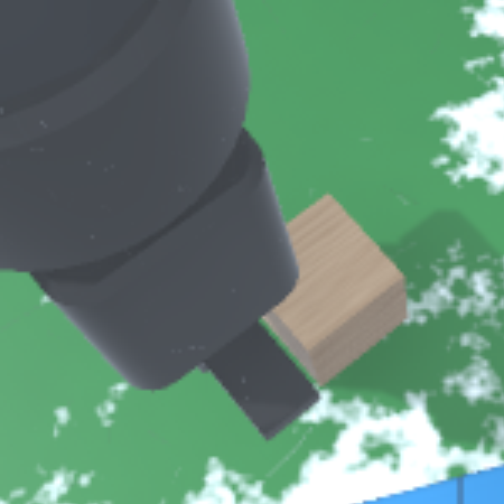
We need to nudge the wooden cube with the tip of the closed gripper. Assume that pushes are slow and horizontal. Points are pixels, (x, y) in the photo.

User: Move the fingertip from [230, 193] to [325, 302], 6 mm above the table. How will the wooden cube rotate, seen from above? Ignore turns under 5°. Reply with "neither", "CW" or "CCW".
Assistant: neither
